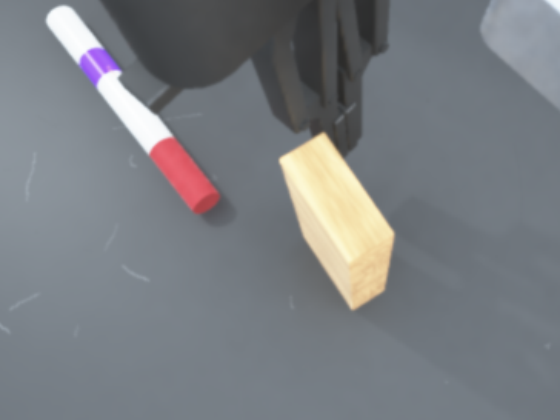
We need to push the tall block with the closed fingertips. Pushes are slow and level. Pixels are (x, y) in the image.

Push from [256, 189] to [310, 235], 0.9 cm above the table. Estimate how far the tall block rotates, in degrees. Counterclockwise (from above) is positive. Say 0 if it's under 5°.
0
